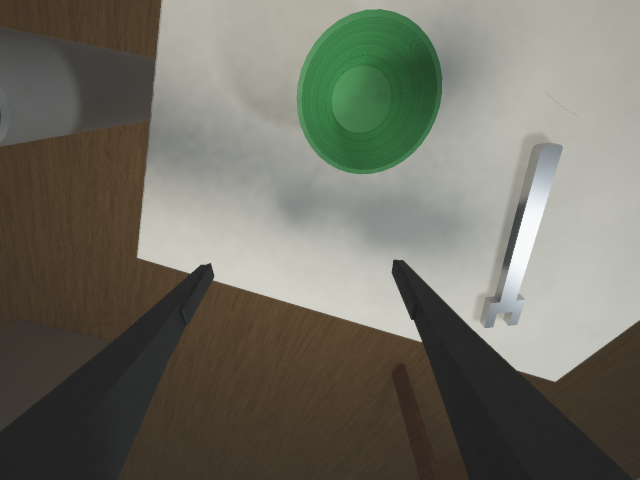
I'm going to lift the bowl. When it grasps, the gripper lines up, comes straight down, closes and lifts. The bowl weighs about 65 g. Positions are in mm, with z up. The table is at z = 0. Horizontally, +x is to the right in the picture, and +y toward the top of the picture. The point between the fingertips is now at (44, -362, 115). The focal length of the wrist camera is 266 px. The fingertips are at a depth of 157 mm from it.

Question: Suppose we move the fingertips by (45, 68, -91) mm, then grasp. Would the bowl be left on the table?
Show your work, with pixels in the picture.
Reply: Open fingertips: (295, 126) and (433, 124)
Their height above the table: 24 mm
Way in: clear.
The fingers overlap it by 15 mm from their tips.
Width at the pads: 95 mm
Once gripped, the pads press on it about 10° from head-on.
Weight: about 65 g
Center of mass: (363, 101), 16 mm horizontally from the middle of where it's gripped
The pads can hold that.
Answer: No.

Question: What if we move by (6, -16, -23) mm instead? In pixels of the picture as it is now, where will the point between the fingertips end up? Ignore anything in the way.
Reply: (313, 267)

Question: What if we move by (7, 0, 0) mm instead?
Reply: (314, 267)
